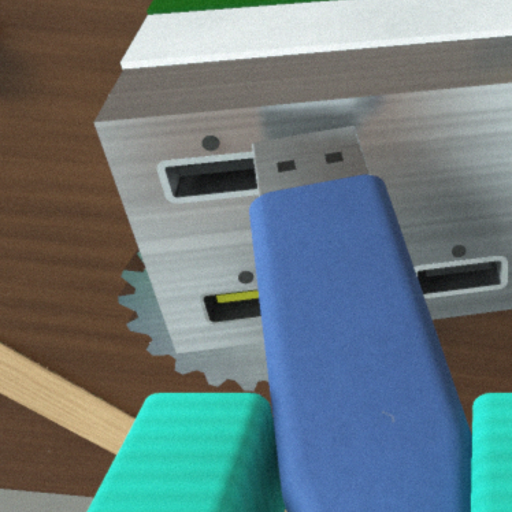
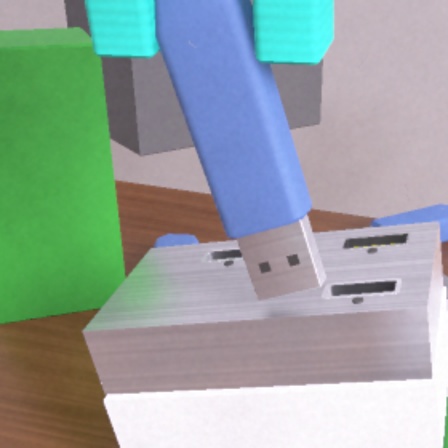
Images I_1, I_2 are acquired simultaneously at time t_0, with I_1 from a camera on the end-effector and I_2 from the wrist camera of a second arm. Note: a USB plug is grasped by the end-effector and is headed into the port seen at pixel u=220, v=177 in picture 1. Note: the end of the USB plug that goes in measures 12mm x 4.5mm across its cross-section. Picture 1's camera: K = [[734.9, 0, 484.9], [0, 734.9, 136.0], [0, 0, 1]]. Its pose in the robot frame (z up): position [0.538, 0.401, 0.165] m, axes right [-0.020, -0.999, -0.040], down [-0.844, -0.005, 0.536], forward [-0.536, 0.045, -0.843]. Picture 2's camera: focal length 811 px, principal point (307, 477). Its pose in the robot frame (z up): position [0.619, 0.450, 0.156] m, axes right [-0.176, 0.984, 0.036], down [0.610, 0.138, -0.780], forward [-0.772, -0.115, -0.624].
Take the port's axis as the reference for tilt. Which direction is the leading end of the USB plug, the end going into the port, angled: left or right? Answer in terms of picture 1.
left

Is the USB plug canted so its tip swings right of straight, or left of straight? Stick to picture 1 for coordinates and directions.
Left

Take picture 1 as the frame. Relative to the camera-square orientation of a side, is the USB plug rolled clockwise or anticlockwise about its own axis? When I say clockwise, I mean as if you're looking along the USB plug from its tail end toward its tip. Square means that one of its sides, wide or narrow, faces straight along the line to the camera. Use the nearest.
Clockwise

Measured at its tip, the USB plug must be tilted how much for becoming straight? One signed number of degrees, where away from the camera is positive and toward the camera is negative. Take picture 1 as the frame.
+2°

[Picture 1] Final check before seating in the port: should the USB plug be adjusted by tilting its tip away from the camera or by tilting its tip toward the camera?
It should be adjusted by tilting its tip 2° away from the camera.
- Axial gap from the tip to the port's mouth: 3 mm
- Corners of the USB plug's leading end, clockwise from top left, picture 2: (264, 293), (327, 278), (321, 287), (257, 302)
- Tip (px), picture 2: (292, 290)
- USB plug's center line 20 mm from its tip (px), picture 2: (254, 175)

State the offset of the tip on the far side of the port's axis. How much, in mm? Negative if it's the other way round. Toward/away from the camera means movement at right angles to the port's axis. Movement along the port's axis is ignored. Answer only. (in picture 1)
-8

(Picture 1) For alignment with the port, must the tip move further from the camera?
Yes

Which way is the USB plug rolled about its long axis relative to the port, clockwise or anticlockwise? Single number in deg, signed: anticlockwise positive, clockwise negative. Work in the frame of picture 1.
-2

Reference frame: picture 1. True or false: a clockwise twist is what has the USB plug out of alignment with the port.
True
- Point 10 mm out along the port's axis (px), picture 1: (207, 227)
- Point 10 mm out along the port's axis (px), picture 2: (354, 234)
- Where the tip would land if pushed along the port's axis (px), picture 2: (295, 304)
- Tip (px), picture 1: (306, 147)
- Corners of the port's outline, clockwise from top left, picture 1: (164, 166), (267, 156), (273, 187), (173, 197)
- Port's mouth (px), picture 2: (361, 288)
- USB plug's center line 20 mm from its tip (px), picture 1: (333, 266)
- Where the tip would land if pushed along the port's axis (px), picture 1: (307, 136)
